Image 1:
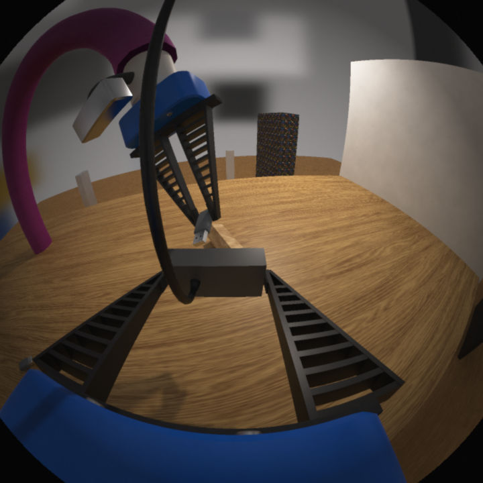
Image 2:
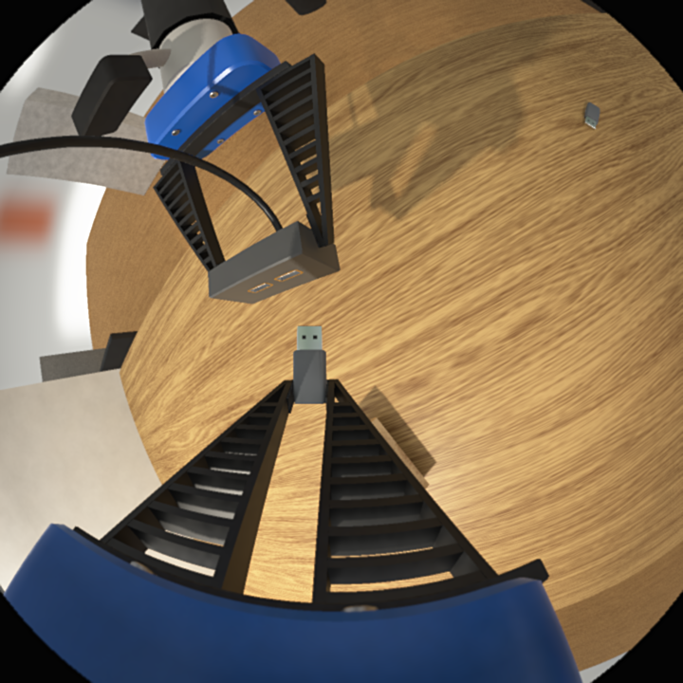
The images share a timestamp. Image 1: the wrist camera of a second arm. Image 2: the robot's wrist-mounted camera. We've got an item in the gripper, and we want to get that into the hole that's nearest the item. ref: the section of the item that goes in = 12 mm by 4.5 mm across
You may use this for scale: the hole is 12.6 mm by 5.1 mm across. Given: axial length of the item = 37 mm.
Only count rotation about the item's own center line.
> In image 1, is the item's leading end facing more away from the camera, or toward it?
toward

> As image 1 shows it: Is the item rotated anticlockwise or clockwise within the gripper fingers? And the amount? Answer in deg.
5.1 deg anticlockwise

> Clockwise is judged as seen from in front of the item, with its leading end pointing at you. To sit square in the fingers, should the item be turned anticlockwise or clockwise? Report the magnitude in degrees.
5.1 deg clockwise
